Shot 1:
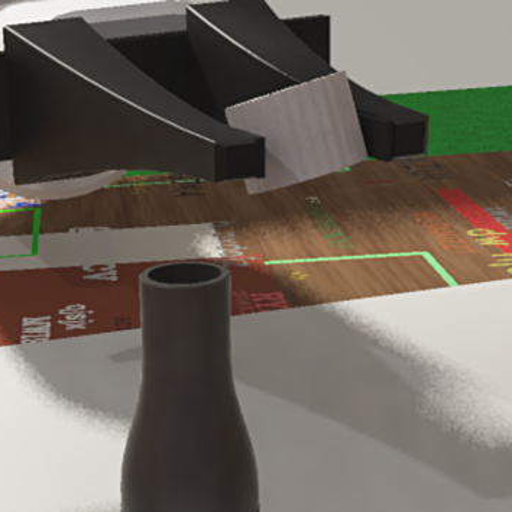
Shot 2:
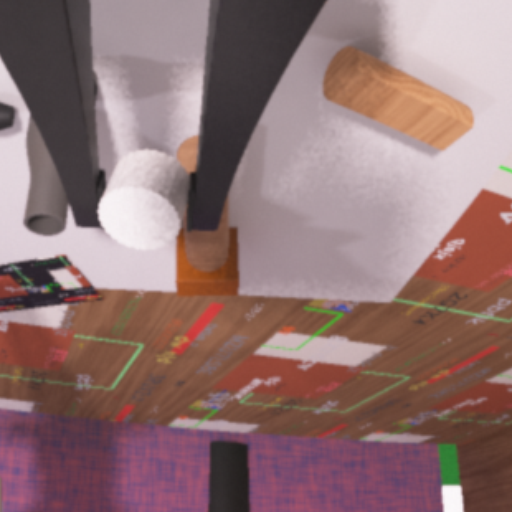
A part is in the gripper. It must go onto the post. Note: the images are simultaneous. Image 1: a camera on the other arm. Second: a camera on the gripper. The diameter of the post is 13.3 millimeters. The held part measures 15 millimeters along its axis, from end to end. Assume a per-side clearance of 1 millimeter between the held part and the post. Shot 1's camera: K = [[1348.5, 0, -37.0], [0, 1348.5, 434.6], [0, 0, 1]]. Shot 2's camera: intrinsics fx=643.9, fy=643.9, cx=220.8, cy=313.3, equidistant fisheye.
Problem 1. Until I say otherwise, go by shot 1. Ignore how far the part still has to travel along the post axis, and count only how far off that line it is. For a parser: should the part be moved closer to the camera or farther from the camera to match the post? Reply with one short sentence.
It should be moved closer to the camera.
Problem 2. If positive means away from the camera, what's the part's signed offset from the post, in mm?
+40.0 mm
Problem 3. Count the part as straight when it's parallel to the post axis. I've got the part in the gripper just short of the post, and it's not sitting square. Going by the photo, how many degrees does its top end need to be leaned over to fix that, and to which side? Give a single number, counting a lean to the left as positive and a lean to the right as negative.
-15°
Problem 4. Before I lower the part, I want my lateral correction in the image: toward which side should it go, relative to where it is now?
The left.
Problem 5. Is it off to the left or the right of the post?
right
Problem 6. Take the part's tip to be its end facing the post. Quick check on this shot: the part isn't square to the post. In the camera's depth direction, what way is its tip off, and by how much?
Toward the camera, 9°
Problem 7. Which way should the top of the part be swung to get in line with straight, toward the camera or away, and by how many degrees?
Toward the camera, 9°
